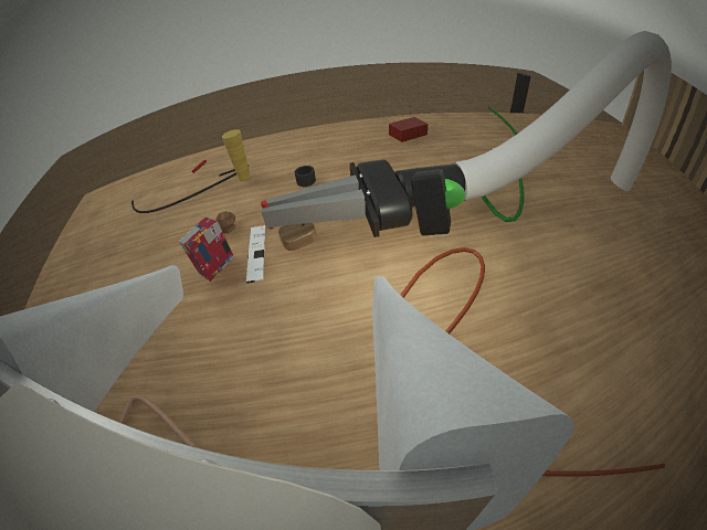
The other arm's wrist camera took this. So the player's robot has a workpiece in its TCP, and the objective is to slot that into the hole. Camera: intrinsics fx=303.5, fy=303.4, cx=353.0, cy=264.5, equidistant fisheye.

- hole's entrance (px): (300, 224)
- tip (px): (272, 228)
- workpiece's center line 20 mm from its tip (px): (267, 215)
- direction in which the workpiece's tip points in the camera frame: [0.06, 0.64, 0.76]
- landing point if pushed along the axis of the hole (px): (272, 228)
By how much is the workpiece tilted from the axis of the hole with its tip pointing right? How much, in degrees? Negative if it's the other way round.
0
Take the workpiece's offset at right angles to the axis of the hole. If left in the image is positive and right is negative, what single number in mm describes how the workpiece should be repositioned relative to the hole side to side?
-33.2 mm
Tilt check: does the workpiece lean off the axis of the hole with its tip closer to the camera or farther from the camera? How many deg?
0°
